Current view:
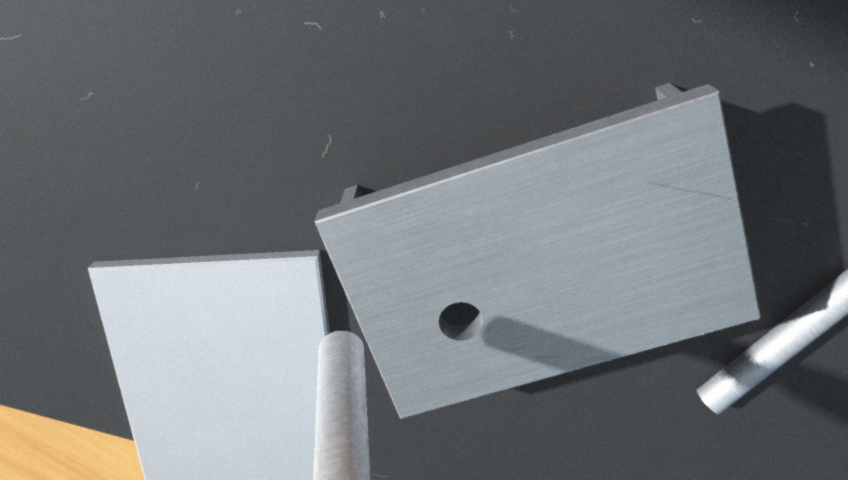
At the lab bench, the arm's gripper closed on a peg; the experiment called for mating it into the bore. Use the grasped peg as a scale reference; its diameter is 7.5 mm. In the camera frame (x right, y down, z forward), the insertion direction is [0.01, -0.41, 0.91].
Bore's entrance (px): [460, 321]
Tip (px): [341, 349]
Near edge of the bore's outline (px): [462, 302]
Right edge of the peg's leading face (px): [363, 349]
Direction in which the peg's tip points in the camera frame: [-0.10, -0.45, 0.88]
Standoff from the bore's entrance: 22.5 mm
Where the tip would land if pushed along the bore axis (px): [353, 287]

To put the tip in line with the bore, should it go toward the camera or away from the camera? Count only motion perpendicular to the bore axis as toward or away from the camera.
Away

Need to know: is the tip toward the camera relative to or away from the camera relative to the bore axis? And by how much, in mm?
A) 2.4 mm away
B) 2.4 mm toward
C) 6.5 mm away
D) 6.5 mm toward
D

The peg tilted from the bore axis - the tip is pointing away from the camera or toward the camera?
Toward

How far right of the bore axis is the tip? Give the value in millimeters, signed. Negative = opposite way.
-21.5

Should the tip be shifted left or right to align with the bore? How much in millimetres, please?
21.5 mm right
